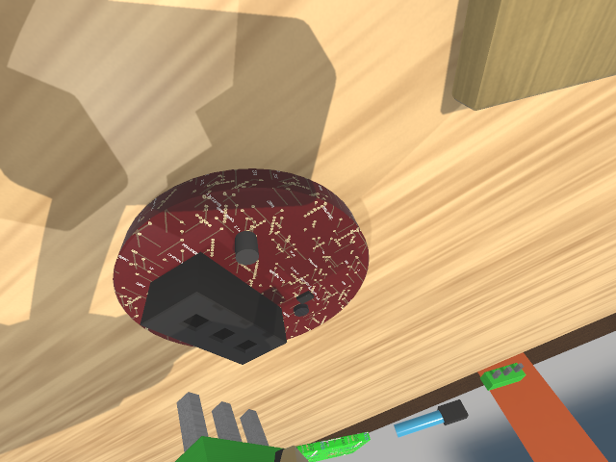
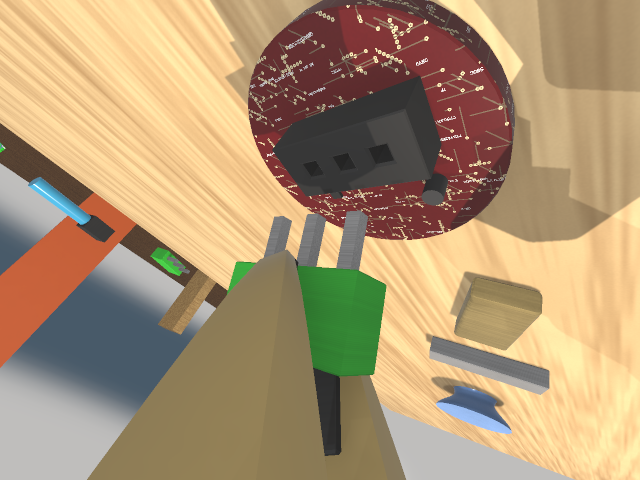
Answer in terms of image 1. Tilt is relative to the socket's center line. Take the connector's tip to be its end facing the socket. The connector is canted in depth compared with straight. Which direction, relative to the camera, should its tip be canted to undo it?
Toward the camera
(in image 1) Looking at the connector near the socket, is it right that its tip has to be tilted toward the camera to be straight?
Yes
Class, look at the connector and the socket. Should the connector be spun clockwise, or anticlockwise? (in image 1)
anticlockwise
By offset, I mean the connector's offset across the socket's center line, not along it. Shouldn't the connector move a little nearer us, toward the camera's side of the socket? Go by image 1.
No
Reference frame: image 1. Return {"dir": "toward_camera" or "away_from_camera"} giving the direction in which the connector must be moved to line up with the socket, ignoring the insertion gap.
{"dir": "away_from_camera"}
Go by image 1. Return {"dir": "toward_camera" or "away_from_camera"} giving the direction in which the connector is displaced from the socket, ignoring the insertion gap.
{"dir": "toward_camera"}
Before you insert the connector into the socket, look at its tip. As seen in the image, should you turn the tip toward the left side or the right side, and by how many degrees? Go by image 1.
The right side, 15.0 degrees
